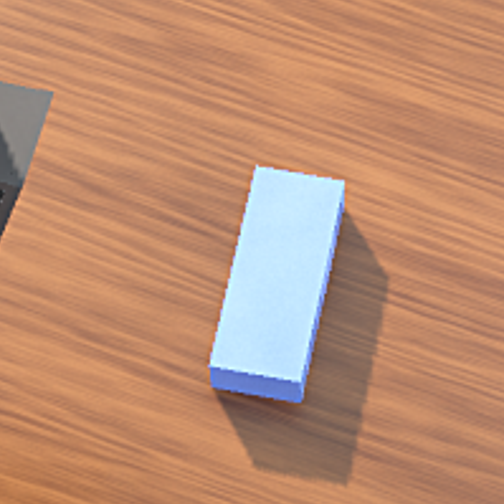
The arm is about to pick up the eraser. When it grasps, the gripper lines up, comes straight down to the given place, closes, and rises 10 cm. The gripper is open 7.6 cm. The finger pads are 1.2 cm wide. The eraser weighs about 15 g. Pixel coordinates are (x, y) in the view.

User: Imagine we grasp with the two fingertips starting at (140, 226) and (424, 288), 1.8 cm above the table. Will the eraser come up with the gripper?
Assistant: No.
